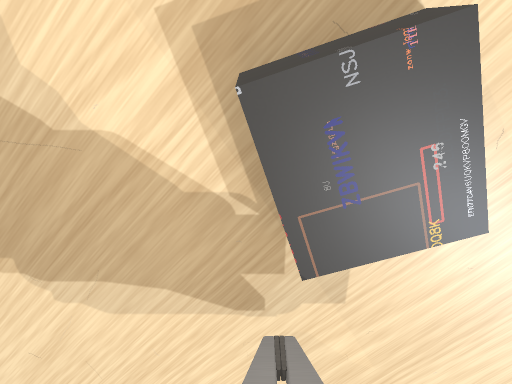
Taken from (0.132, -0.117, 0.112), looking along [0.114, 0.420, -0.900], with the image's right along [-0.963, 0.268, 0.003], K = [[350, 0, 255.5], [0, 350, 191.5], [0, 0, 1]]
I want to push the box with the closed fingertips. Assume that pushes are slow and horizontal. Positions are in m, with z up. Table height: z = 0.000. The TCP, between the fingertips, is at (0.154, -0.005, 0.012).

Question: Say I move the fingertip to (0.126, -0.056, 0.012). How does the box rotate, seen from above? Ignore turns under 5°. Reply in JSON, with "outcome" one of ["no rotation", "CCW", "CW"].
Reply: {"outcome": "CW"}
